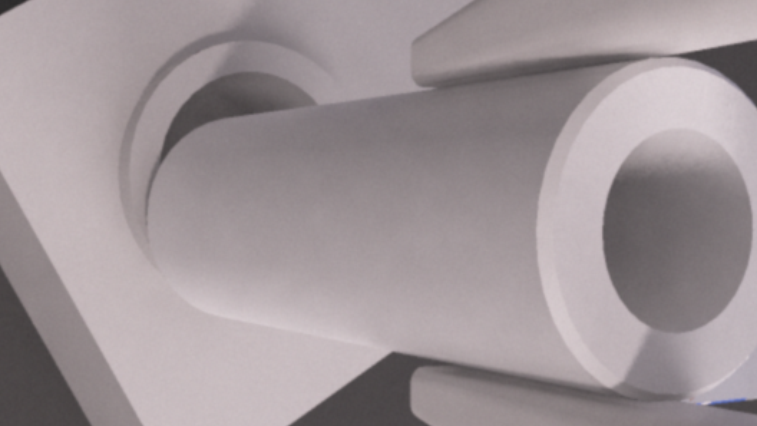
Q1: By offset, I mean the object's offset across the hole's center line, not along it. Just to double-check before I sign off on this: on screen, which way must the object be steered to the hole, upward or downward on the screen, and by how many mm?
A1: Upward, 6.5 mm
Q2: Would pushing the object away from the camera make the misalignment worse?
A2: No
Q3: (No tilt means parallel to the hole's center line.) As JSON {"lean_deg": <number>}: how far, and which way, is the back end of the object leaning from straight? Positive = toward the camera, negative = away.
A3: {"lean_deg": -3}
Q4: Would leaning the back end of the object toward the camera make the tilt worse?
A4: No
